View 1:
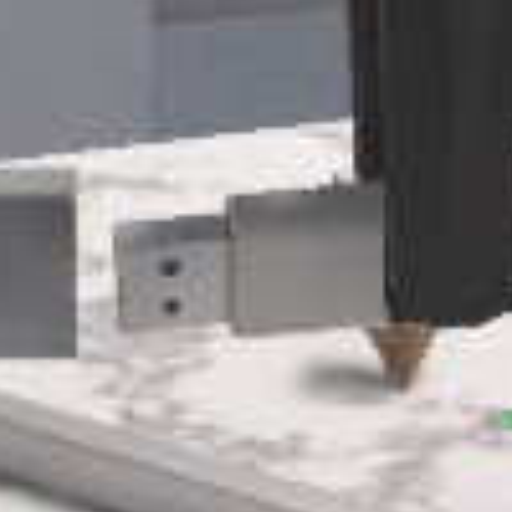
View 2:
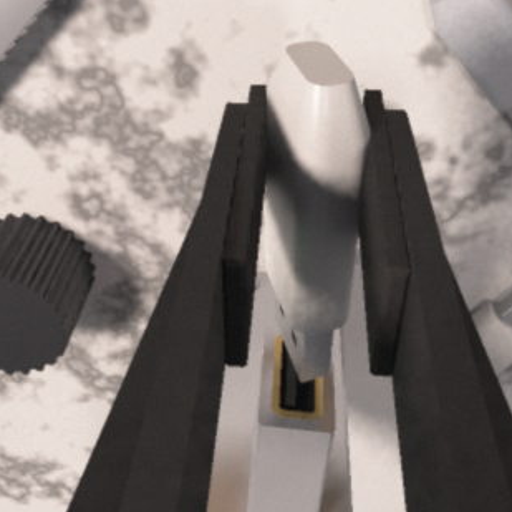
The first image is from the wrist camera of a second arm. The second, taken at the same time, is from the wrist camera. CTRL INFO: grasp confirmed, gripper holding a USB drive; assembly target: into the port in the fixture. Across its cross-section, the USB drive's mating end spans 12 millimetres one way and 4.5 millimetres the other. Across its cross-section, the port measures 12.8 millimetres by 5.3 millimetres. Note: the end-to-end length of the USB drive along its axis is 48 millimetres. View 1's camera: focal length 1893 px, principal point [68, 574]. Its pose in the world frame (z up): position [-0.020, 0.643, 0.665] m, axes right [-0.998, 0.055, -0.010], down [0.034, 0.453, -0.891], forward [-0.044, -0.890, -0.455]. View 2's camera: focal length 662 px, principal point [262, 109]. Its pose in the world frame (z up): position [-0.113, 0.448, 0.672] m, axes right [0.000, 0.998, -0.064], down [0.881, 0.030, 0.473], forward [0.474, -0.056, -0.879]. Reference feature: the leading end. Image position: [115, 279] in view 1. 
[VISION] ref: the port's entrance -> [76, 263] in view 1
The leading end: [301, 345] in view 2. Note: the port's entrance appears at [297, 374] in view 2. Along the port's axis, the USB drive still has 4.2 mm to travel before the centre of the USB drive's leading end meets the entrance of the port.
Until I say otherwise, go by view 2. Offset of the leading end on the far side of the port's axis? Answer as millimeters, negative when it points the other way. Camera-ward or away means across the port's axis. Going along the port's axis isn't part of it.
1.8

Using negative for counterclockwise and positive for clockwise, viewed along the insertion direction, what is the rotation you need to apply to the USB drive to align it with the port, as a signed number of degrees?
+21.1°

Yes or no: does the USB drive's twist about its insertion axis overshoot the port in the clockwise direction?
No

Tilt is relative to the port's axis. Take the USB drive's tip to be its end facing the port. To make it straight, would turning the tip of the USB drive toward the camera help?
Yes

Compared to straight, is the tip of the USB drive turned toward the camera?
No

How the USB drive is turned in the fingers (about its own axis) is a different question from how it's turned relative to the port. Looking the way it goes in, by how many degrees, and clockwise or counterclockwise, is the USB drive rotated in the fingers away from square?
It's rotated 21.1° counterclockwise away from square.

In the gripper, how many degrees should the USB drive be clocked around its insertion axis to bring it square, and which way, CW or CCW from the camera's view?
21.1° CW

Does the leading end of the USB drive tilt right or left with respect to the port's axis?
right

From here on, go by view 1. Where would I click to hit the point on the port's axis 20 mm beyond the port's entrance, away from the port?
[265, 262]

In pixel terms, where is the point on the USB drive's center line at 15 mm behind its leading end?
[256, 266]

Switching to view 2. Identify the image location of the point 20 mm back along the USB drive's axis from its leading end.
[307, 247]

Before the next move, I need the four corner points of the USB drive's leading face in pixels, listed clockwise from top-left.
[274, 317], [301, 311], [330, 375], [300, 383]

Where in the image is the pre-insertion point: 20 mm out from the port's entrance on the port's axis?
[313, 273]

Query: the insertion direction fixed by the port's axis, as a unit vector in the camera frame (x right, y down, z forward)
[-0.08, 0.88, 0.48]

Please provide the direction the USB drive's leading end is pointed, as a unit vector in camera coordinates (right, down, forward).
[-0.01, 0.84, 0.54]

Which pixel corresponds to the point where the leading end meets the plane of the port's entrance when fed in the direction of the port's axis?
[298, 364]

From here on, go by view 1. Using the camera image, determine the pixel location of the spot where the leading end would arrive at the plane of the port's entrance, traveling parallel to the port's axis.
[76, 279]

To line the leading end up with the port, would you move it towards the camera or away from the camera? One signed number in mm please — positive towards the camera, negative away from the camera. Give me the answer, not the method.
0.5
